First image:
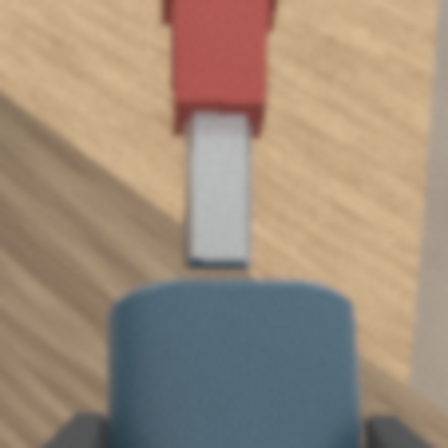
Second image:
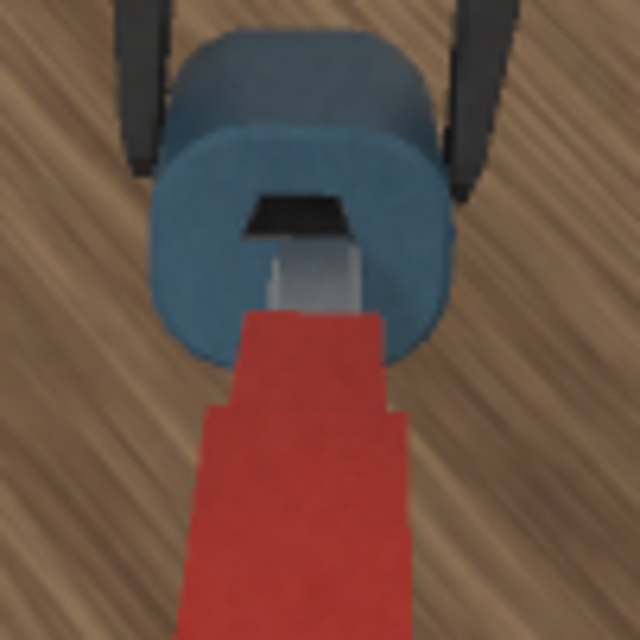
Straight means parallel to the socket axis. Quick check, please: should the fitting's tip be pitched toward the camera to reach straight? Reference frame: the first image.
No
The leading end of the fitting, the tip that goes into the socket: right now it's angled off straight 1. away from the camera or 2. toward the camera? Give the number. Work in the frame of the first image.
2
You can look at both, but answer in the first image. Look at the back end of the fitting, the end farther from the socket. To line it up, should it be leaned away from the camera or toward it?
Toward it
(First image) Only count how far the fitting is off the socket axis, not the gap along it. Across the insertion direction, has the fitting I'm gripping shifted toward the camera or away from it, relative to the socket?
It has shifted away from the camera.
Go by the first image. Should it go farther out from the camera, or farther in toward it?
Farther in toward the camera, 1 mm.
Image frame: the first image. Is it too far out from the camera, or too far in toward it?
Too far out from the camera, 1 mm.
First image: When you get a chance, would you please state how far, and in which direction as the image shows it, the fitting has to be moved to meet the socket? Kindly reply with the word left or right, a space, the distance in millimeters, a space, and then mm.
right 1 mm
